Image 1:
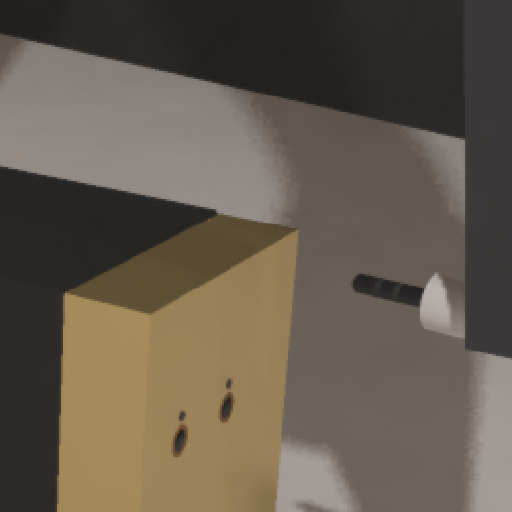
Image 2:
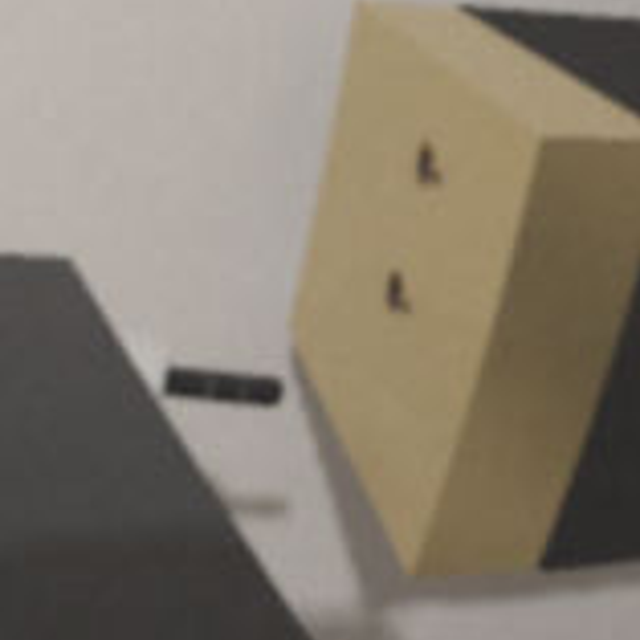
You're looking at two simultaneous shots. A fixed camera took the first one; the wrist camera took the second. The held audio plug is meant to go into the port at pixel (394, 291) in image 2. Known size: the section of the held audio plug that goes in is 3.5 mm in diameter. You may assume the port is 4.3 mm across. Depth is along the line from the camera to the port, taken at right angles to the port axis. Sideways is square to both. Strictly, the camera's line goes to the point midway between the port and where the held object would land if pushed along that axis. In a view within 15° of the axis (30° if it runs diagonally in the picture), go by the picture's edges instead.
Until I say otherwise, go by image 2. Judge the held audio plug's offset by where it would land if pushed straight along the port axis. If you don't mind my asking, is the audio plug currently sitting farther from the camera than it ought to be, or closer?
closer

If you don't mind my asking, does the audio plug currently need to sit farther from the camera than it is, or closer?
farther

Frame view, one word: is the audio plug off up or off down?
down

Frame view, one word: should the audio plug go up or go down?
up
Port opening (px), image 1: (226, 407)
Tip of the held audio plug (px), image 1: (355, 282)
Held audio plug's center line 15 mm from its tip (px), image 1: (438, 301)
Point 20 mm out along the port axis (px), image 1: (326, 435)
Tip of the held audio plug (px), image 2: (280, 392)
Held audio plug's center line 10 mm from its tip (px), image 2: (189, 383)
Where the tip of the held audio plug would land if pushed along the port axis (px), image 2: (482, 392)
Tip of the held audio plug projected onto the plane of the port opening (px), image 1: (232, 255)

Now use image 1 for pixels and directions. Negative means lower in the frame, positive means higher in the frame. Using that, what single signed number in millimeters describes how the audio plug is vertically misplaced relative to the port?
+27.6 mm

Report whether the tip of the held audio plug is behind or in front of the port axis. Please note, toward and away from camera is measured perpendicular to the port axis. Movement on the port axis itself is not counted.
In front

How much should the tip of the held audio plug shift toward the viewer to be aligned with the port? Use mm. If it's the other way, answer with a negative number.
-14.1
